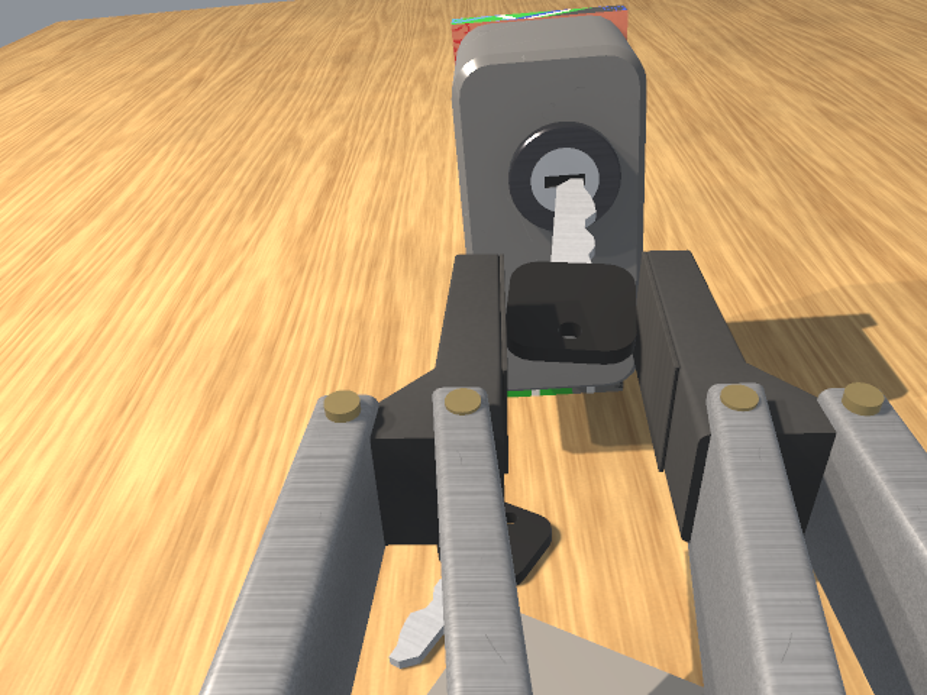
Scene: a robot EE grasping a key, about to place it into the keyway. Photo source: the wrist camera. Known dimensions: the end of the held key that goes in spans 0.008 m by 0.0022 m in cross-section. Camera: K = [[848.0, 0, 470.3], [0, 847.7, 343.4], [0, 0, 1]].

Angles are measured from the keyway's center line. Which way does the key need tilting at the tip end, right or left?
Left
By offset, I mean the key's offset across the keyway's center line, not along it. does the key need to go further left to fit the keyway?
yes
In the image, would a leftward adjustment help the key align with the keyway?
Yes
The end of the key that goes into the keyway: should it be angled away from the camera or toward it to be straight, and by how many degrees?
Away from the camera, 12.2°
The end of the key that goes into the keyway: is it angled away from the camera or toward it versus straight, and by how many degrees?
Toward the camera, 12.2°
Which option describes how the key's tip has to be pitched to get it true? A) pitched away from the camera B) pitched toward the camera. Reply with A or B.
A
